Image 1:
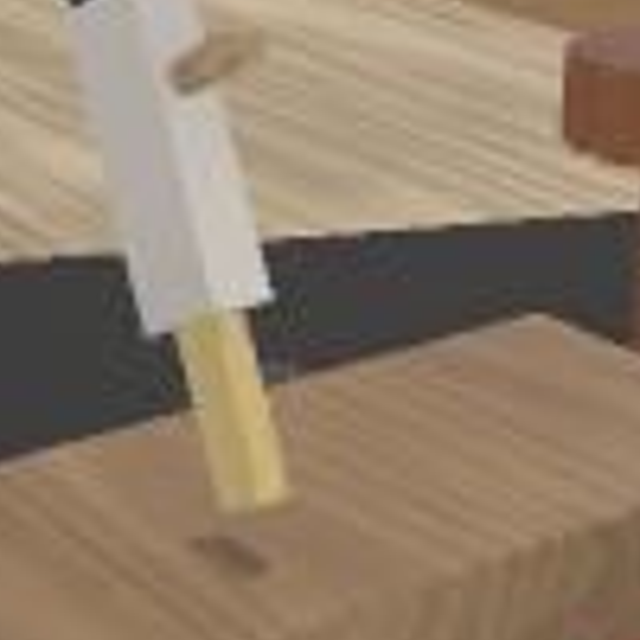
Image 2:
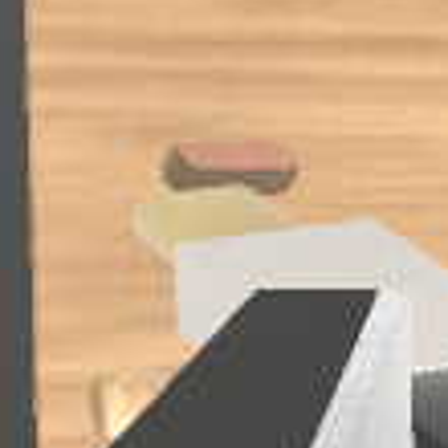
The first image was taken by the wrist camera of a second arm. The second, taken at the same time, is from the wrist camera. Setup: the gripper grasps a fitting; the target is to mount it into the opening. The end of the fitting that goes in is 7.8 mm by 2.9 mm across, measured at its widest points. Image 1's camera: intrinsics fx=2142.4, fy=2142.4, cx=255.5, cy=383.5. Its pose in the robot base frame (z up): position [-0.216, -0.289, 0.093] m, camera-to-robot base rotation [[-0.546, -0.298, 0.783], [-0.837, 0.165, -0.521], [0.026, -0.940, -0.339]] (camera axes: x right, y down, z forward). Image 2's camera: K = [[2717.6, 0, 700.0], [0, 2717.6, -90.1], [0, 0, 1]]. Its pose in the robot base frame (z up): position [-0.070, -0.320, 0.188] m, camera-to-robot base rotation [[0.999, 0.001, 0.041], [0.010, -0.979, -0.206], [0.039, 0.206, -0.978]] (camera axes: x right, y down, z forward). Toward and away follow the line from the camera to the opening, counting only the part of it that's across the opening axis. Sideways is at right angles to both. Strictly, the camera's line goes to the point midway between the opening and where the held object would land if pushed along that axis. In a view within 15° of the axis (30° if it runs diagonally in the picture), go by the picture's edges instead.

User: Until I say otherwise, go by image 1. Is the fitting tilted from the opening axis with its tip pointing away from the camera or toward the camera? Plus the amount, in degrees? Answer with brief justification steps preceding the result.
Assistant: If it were straight, the fitting would be seen about 65° from end-on
It's seen about 88° from end-on
Its rear end leans 88 - 65 = 23° away from the camera, so its tip points toward the camera
Answer: Toward, 23 deg
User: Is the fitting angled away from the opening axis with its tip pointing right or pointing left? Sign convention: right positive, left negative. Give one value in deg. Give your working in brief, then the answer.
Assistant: Tip at (256, 504)
30 mm back along its center line: (155, 117)
If it were straight, that would be at (241, 114)
The difference has a component of 88.8 px left
At about 13.85 px/mm, that's 88.8 / 13.85 = 6.4 mm
Its rear end leans asin(6.4 / 30) = 12° that way, so its tip points right
Answer: 12
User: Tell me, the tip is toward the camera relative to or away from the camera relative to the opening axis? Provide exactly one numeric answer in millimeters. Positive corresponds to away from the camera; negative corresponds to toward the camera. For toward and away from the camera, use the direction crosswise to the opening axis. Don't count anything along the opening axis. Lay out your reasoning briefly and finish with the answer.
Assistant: Image 1: tip at (256, 504), opening at (229, 555)
Image 2: tip at (194, 212), opening at (229, 168)
Let g be the gap along the axis, d the offset away from image 1's camera, and s the offset to the right in image 1
s ≈ 2.2 mm
In image 1 it looks 3.7 mm out along the axis: 0.89 g + 0.45 d = 3.7
In image 2 it looks -0.5 mm across the axis (right is positive): 1.0 d - 0.03 s = -0.5
Solving: g = 4.4 mm, d = -0.4 mm
Answer: -0.4
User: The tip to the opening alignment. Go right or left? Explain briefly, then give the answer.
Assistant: Tip at (256, 504), opening at (229, 555)
Gap along the axis ≈ 4.4 mm
Pushed straight in, it lands at (258, 556)
Its miss has a component of 29.4 px right
Scale that way ≈ 13.23 px/mm
Offset = 29.4 / 13.23 = 2.2 mm
Answer: Left
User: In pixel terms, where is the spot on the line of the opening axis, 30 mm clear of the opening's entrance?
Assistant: (212, 173)
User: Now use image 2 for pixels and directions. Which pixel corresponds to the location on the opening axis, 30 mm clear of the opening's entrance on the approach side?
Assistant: (152, 303)
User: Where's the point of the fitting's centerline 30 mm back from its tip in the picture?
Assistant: (380, 353)
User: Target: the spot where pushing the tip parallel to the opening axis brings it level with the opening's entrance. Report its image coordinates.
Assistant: (204, 194)
